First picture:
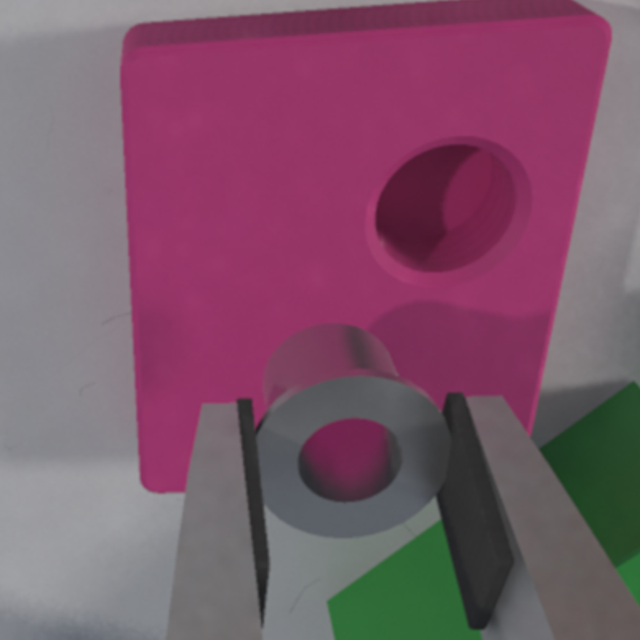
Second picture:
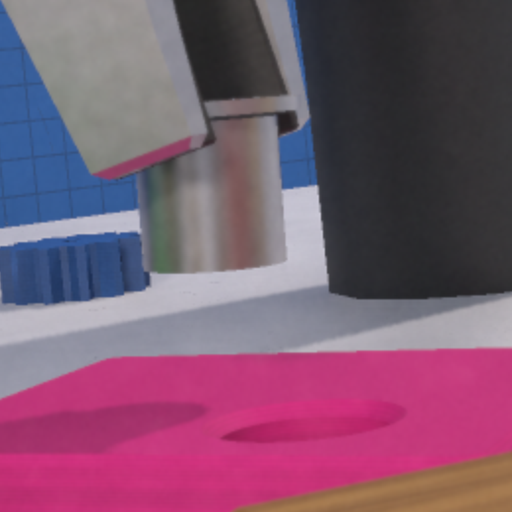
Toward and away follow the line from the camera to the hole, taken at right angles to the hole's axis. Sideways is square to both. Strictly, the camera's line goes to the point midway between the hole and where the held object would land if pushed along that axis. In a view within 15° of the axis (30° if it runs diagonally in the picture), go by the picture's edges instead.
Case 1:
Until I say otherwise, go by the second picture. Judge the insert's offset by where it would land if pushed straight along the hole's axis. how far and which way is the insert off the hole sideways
9.5 mm left
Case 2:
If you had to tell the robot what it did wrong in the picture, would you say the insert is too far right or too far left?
I'd say it's too far left.
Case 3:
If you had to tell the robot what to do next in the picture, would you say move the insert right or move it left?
I'd say move it right.
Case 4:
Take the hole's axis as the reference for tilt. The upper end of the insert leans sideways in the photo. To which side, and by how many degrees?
Right, 1.5°
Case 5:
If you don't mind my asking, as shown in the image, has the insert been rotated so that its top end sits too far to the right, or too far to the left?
Its top end sits 1.5° too far to the right.
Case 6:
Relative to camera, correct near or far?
Near
